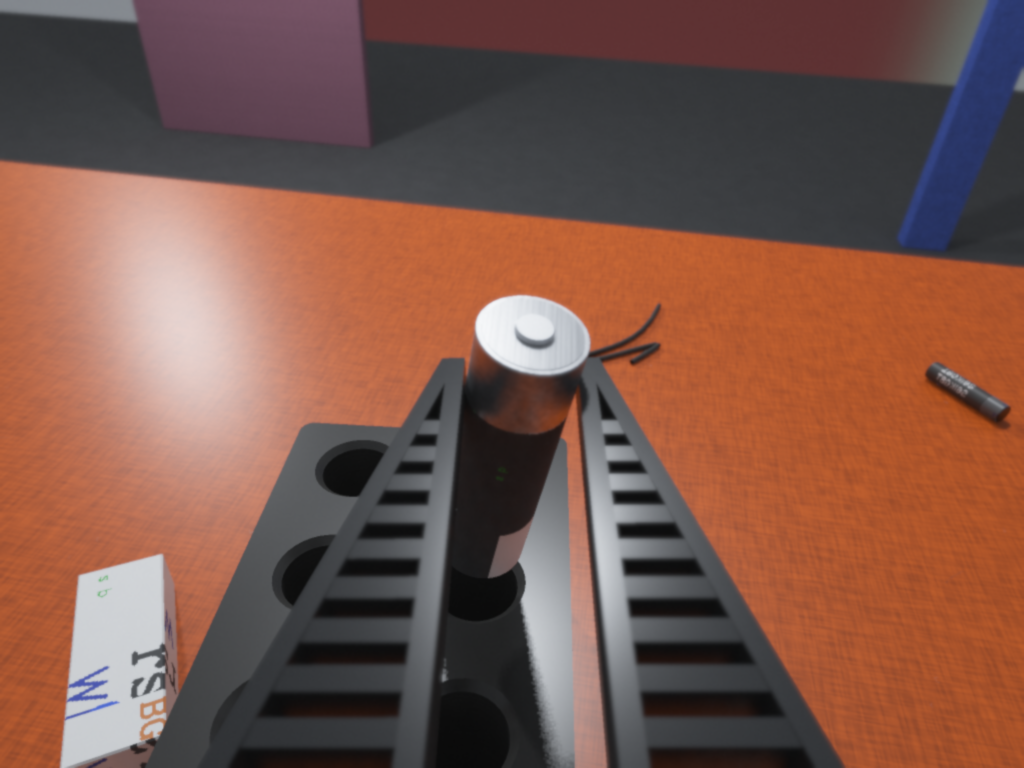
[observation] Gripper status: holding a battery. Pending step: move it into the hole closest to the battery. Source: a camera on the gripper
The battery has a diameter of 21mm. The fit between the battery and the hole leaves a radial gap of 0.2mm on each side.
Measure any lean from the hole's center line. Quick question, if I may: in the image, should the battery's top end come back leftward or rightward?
It should come back 7° leftward.

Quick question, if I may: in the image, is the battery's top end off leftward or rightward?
It is off 7° rightward.

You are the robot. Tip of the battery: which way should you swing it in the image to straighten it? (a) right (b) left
a

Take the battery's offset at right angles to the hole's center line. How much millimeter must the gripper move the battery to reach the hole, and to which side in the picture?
1.0 mm to the left

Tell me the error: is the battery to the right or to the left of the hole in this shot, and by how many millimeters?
To the right, 1.0 millimeters

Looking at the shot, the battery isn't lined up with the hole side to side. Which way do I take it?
Left

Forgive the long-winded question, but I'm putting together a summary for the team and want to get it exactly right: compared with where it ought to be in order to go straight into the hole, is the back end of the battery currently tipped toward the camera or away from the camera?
Toward

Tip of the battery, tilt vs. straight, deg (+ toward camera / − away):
-10°

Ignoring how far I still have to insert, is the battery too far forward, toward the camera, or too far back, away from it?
It's too far back.

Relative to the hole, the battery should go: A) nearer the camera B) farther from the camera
A

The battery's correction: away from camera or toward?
Toward the camera.
